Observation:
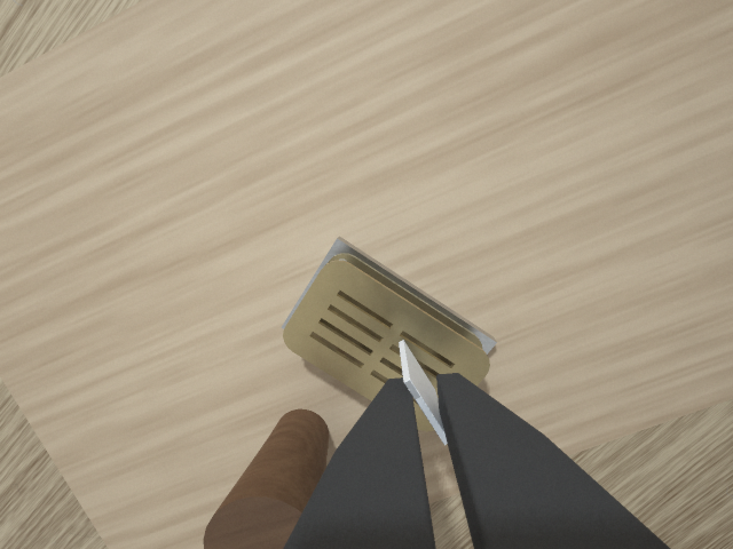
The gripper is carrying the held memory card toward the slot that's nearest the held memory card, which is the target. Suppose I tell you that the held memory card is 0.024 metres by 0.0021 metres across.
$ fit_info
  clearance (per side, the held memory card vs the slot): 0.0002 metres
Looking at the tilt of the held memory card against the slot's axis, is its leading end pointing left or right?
Left

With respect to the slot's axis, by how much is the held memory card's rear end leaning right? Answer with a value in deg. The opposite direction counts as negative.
4

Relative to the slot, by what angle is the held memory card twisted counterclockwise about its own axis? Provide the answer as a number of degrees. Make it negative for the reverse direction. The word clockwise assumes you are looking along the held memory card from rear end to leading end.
-25

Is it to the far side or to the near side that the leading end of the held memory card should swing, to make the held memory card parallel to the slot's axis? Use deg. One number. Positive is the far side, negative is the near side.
-4

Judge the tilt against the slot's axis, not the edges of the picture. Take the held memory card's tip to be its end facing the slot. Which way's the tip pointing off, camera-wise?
Away from the camera.

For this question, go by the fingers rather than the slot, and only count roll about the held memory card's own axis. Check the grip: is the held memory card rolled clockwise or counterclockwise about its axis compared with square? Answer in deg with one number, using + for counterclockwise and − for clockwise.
25
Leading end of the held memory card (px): (417, 366)
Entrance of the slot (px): (416, 362)
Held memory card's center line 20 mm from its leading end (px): (423, 392)
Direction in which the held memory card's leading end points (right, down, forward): [0.04, -0.18, 0.98]
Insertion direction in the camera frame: [0.10, -0.26, 0.96]
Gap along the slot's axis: 0.2 cm
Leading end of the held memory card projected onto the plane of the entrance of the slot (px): (416, 362)
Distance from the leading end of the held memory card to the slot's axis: 0.0 cm
